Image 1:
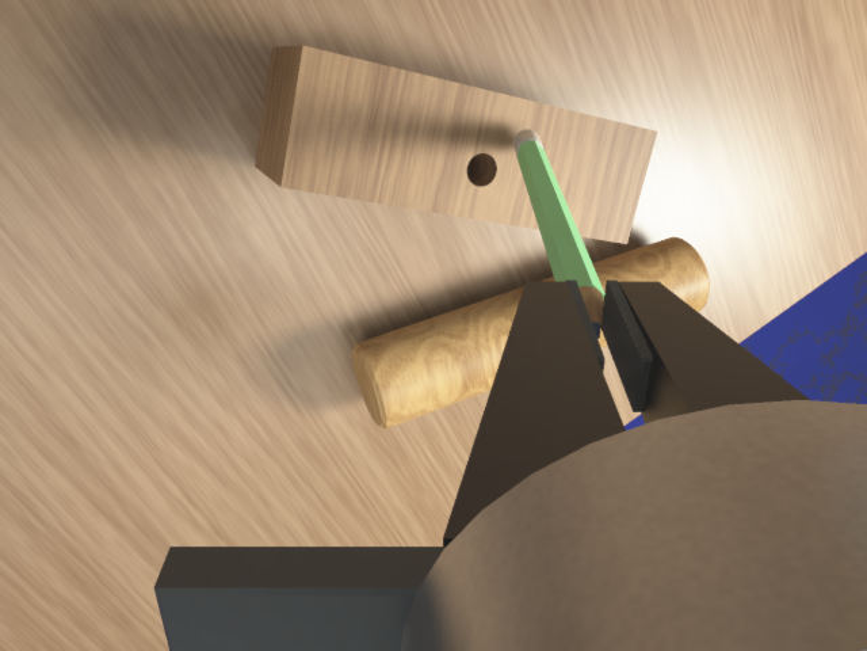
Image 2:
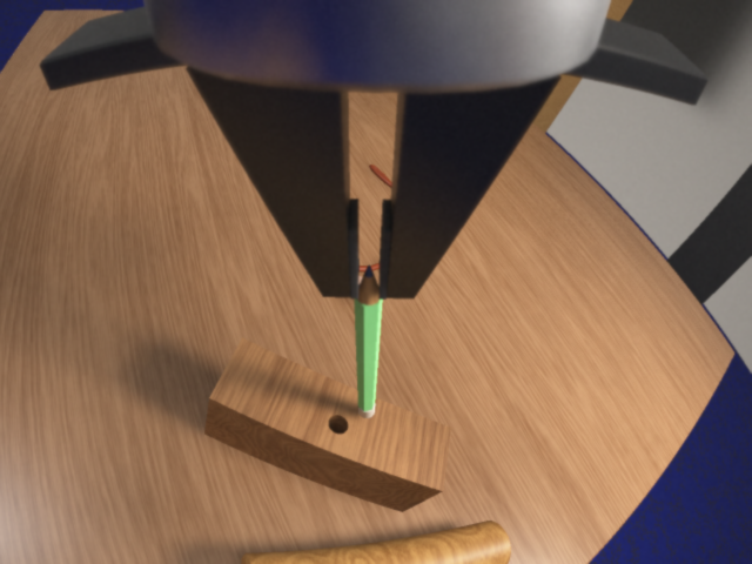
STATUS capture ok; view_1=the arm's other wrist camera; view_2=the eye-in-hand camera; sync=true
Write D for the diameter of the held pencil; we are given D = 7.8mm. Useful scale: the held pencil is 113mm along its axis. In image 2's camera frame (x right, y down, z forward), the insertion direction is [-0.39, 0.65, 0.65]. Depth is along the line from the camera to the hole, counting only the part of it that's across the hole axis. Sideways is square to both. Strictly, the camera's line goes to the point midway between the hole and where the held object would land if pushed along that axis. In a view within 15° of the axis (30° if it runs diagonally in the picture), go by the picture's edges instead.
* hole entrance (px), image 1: (481, 170)
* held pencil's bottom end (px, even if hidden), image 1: (525, 141)
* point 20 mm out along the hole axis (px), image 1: (512, 179)
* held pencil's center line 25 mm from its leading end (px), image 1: (535, 168)
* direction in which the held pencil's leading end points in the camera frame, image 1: [0.00, -0.49, 0.87]
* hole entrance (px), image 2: (338, 424)
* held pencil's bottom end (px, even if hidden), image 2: (366, 411)
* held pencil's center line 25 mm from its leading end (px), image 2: (366, 393)
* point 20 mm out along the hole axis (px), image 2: (353, 406)
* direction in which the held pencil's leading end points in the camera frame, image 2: [-0.03, 0.57, 0.82]
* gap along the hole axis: 3.3 mm
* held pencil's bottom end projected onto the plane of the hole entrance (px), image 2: (363, 414)
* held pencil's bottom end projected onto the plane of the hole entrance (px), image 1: (520, 140)

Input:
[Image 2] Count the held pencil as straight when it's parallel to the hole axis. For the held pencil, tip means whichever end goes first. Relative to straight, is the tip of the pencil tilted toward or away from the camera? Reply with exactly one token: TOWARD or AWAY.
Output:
AWAY

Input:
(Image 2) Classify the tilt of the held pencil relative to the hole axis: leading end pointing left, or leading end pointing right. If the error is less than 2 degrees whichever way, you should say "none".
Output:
right

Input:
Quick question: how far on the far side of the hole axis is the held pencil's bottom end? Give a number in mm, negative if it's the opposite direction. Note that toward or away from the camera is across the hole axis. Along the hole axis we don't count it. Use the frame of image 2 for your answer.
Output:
13.6

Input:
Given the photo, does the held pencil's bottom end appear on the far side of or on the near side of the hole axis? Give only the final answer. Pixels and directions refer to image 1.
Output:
far side
